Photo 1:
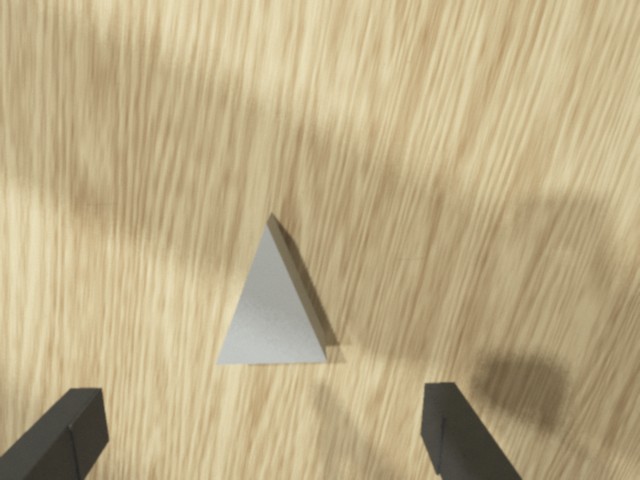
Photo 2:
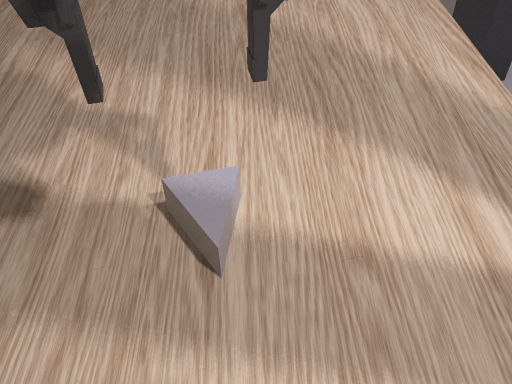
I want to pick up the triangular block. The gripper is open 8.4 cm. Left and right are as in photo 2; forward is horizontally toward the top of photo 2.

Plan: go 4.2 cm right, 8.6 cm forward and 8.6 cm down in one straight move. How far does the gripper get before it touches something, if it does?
All the way
